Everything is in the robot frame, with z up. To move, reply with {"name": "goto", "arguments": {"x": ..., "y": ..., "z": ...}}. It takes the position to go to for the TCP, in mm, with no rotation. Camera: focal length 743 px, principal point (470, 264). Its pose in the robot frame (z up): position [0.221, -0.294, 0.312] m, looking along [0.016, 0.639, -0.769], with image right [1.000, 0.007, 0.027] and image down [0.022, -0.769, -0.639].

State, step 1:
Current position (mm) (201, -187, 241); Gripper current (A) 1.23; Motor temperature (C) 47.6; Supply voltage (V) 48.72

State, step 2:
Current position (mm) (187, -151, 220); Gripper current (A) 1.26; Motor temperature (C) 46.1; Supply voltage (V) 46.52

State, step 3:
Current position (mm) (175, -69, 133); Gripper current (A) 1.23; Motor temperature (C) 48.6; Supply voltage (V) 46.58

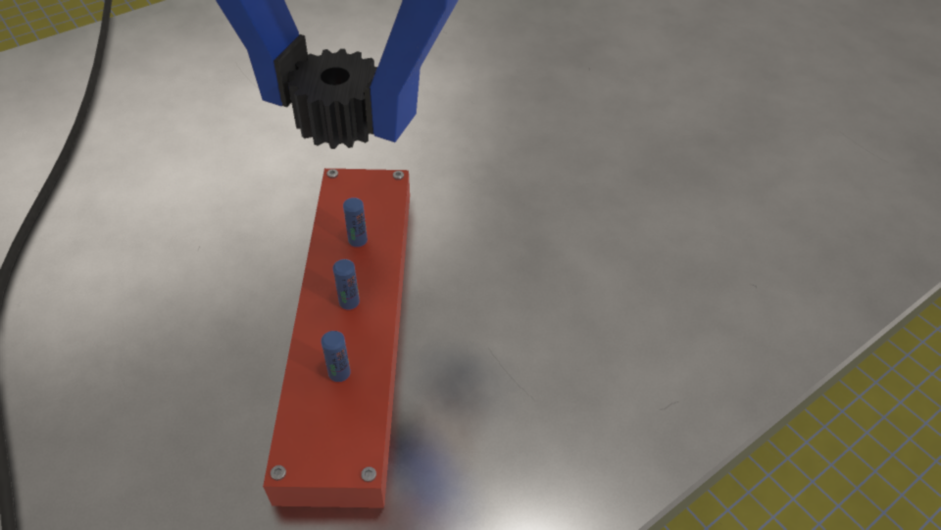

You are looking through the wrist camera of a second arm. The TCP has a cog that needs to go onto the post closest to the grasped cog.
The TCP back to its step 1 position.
{"name": "goto", "arguments": {"x": 201, "y": -187, "z": 241}}

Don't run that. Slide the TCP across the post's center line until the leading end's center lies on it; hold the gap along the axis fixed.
{"name": "goto", "arguments": {"x": 169, "y": -77, "z": 133}}

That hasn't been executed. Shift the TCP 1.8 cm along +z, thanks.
{"name": "goto", "arguments": {"x": 175, "y": -69, "z": 151}}

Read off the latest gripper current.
1.23 A
